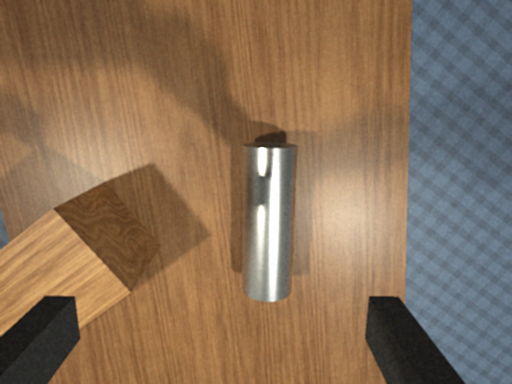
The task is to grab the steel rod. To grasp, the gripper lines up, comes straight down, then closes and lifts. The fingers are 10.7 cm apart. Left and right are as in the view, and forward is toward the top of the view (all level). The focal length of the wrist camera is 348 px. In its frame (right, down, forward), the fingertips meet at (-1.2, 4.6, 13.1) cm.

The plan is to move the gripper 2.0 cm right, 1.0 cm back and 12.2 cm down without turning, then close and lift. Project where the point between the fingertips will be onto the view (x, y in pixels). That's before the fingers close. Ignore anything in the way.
(264, 228)

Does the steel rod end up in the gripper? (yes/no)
yes

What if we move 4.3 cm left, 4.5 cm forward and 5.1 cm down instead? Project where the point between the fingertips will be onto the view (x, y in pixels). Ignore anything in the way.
(140, 172)

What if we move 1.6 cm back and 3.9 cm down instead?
(229, 297)

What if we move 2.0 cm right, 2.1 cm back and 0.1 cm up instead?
(276, 364)

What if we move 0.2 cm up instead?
(223, 318)

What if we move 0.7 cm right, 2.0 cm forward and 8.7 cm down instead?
(246, 201)

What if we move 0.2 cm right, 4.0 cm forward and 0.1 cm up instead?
(227, 214)

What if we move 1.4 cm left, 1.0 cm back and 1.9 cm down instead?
(194, 310)

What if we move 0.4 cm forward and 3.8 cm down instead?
(229, 259)
